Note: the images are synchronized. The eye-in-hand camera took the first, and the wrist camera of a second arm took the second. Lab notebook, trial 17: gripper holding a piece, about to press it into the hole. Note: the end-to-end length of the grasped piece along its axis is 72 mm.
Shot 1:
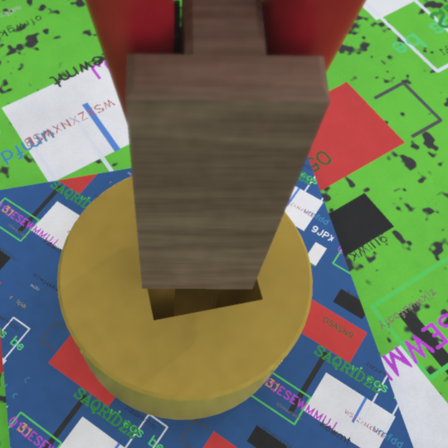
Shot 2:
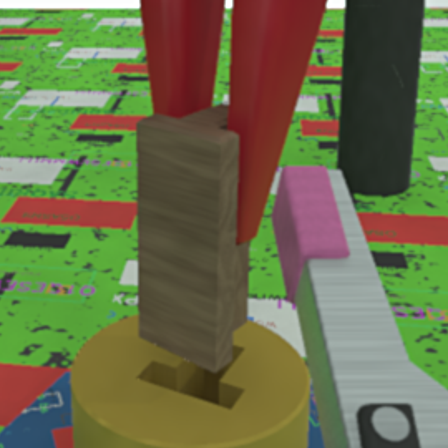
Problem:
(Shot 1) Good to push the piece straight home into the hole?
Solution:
Not yet. Roll the piece 12 degrees counterclockwise, as seen from its rear end. Then guide it straight in.

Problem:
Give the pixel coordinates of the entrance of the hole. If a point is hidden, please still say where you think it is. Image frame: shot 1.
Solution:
x=196, y=260

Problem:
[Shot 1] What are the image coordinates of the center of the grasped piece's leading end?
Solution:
x=196, y=241

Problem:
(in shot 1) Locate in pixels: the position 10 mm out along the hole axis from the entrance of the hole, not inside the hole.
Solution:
x=198, y=244

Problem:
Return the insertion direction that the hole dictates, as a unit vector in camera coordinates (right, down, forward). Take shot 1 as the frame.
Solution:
[-0.01, 0.38, 0.93]

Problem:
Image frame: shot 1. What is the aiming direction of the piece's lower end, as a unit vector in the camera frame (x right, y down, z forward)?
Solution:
[-0.01, 0.38, 0.92]

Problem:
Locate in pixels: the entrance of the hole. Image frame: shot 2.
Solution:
x=204, y=366

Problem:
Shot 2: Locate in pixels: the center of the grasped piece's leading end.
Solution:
x=204, y=337

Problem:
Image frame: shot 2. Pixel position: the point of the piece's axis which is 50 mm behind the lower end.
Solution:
x=207, y=187

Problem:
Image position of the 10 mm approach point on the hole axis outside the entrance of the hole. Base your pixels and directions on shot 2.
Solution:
x=204, y=338

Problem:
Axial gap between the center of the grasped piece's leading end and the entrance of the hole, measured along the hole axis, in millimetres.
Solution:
10 mm

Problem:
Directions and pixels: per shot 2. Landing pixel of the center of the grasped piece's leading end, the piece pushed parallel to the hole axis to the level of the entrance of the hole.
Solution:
x=204, y=364

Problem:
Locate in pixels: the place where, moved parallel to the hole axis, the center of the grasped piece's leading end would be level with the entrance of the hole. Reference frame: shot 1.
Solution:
x=194, y=257
